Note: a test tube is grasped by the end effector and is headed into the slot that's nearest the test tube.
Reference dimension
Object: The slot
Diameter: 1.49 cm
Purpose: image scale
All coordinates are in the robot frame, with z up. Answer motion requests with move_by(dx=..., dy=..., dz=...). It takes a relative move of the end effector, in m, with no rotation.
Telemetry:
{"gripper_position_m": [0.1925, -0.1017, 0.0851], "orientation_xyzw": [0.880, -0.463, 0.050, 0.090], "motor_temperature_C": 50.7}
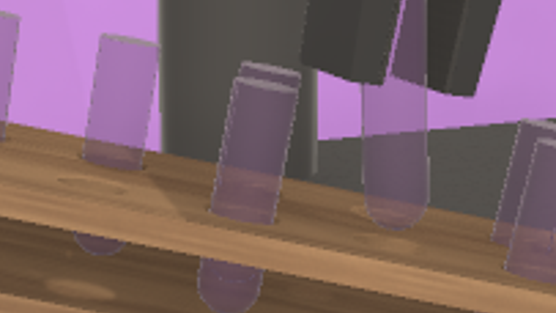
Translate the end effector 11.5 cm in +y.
move_by(dx=0.0000, dy=0.1150, dz=0.0000)
